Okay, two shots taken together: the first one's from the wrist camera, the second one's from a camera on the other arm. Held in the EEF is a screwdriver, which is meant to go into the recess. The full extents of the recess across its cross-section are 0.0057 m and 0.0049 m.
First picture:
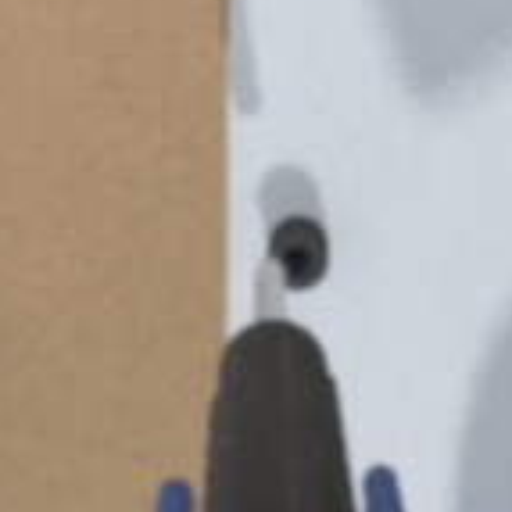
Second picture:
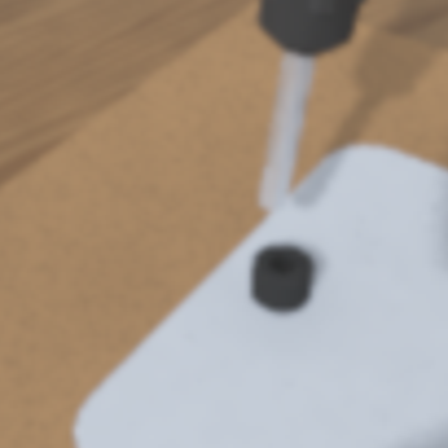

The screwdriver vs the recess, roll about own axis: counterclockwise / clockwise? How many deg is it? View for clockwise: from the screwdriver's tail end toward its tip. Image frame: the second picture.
Unclear from this view: somewhere between 19 degrees clockwise and 10 degrees counterclockwise. A closer look or another angle would help.

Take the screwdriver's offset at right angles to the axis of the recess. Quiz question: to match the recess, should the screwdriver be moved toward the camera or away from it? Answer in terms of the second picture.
Toward it

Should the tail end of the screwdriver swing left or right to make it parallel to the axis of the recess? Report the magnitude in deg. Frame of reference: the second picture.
4 degrees left

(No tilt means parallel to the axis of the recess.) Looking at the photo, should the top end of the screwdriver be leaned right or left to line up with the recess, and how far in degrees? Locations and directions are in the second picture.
Left, 4°

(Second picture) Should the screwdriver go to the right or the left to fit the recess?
It should go to the right.

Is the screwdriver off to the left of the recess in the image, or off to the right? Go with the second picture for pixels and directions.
It's off to the left.

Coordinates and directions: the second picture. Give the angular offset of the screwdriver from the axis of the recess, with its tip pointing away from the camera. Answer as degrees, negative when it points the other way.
1
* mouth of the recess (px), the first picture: [297, 260]
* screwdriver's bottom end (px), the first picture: [269, 271]
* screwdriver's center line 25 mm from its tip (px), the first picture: [271, 335]
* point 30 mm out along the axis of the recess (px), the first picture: [292, 334]
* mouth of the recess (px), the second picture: [283, 262]
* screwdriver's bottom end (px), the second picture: [271, 203]
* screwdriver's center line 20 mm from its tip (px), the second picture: [288, 112]
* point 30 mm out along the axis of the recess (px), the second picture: [299, 125]
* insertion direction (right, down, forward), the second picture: [-0.03, 0.81, 0.59]
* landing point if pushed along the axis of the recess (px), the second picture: [267, 247]
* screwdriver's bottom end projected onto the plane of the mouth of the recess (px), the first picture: [271, 249]
